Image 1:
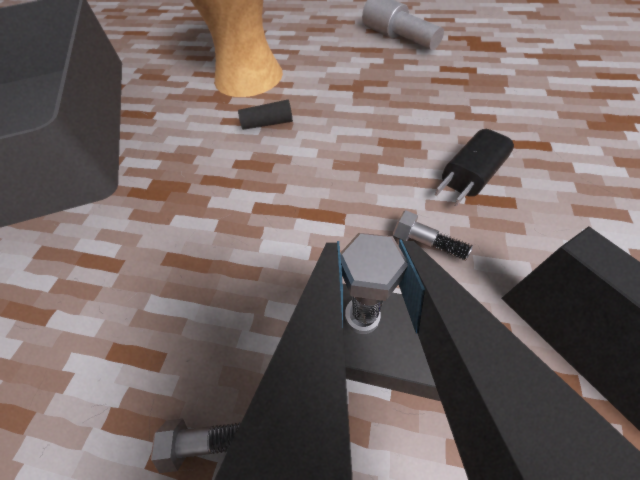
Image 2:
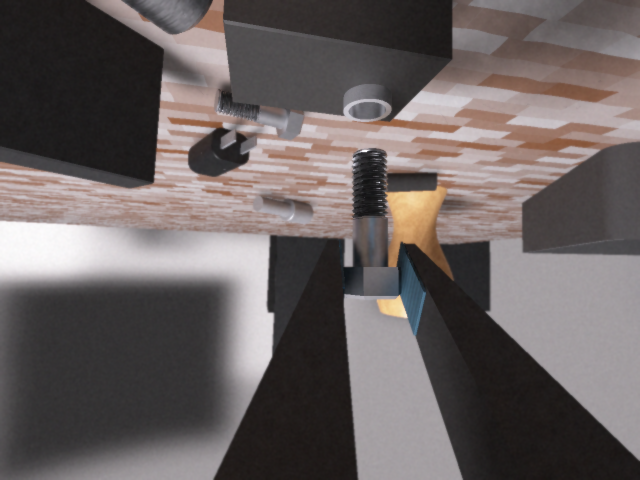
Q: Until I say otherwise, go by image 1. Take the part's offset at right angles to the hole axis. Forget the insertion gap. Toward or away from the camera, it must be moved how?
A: Away from the camera

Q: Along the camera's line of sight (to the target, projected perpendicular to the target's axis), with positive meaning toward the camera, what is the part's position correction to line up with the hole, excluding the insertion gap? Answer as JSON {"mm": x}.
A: {"mm": -4.1}

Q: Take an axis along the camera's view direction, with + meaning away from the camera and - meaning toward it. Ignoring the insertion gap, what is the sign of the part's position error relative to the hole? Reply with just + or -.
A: -

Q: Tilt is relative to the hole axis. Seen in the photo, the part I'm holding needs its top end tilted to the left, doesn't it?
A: No

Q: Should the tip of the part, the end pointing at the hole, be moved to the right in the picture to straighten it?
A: No
